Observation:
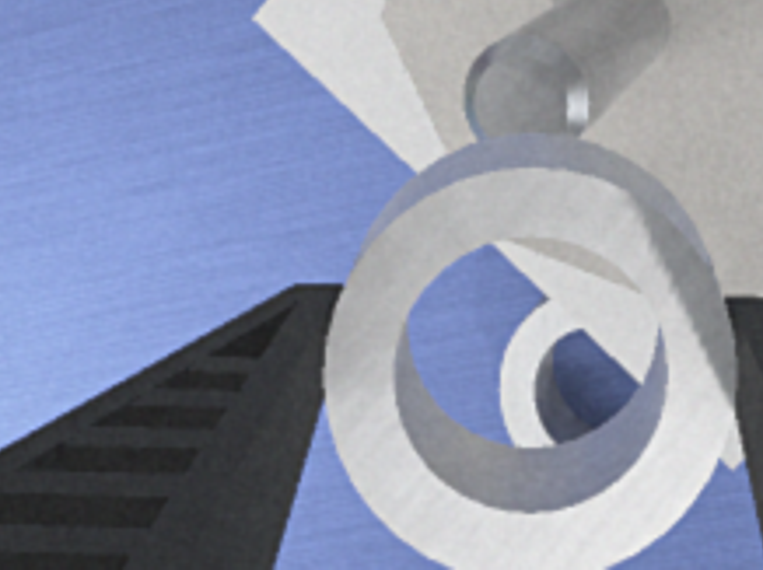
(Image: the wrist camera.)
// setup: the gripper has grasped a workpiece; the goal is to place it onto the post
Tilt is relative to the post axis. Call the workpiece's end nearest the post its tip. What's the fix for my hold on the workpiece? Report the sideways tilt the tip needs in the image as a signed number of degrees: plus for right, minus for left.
14°

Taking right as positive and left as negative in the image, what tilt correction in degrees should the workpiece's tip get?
14°

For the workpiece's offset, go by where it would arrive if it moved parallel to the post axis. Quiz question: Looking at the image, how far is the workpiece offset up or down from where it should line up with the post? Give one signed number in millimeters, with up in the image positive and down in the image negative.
-17 mm

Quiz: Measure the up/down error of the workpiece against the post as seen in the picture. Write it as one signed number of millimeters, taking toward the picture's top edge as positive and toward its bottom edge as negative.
-17 mm

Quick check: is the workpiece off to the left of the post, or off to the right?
It's off to the right.

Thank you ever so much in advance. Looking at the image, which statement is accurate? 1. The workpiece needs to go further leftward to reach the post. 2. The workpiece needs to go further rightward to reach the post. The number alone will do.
1
